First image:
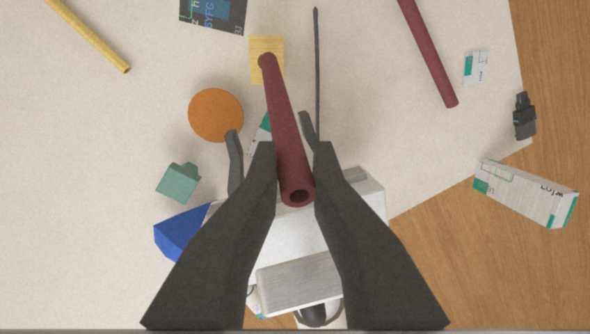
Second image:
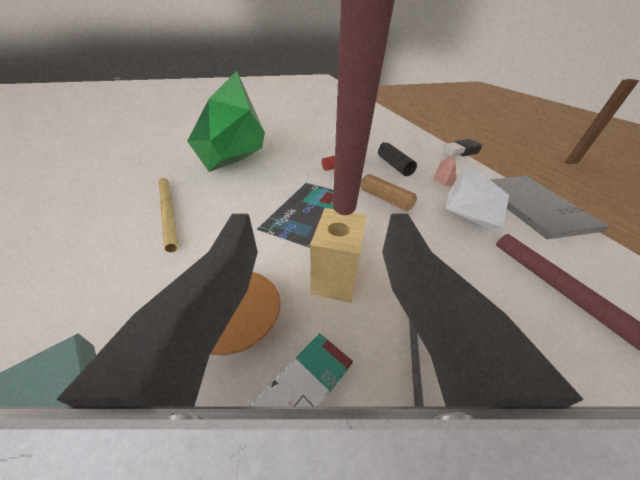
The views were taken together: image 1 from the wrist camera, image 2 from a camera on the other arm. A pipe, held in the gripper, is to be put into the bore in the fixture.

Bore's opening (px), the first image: (265, 61)
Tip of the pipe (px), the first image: (268, 60)
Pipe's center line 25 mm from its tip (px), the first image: (271, 74)
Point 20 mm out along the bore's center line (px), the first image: (265, 60)
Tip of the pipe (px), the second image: (344, 205)
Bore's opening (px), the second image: (338, 229)
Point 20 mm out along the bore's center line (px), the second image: (341, 198)
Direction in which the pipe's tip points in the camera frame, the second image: [0.02, 0.46, 0.89]
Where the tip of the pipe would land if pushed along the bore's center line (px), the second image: (342, 229)
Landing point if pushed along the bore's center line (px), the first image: (268, 62)

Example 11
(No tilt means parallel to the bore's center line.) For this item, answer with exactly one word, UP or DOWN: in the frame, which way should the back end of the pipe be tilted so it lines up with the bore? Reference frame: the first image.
UP

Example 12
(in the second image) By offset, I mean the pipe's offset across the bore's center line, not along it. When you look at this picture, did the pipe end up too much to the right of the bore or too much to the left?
right

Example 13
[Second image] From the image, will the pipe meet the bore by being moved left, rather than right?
Yes
